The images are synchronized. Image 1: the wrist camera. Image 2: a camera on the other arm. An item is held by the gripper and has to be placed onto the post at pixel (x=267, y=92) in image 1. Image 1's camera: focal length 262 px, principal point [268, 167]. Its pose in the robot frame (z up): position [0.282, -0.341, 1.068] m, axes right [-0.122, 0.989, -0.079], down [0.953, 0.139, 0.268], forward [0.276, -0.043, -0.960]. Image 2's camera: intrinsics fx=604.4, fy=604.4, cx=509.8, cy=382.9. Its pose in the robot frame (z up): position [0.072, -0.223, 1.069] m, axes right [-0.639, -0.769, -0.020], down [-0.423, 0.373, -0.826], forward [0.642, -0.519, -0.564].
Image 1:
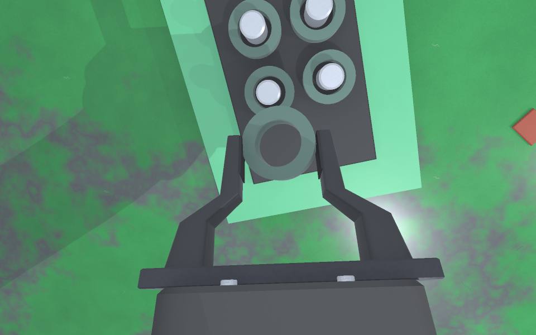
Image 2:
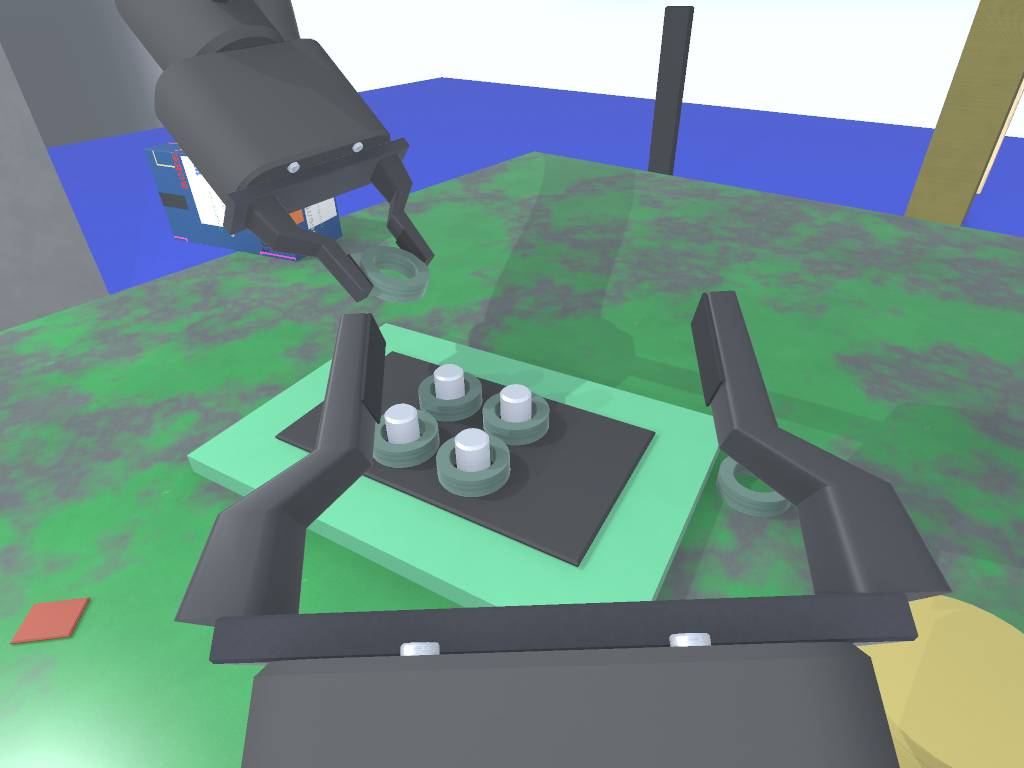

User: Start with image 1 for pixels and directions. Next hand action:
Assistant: Swing the item's back end 10 deg to the right and 20 deg toward the bottom of the picture, pivoting on its leading end. Shift the item 9.4 mm to the left and 23.4 mm toward the top of the picture. Then push it straight on.
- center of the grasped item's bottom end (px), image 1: [281, 145]
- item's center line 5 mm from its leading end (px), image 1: [279, 144]
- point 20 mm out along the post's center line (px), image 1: [264, 92]
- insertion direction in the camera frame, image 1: [0.08, -0.27, 0.96]
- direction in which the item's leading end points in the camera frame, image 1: [0.24, 0.08, 0.97]
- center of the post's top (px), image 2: [448, 370]
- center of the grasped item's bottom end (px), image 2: [391, 282]
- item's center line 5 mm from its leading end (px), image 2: [393, 273]
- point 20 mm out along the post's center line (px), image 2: [445, 334]
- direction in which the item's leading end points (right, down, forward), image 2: [-0.34, 0.71, 0.61]
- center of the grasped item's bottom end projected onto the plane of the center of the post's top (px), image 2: [402, 361]
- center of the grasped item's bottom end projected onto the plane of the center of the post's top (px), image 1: [283, 132]
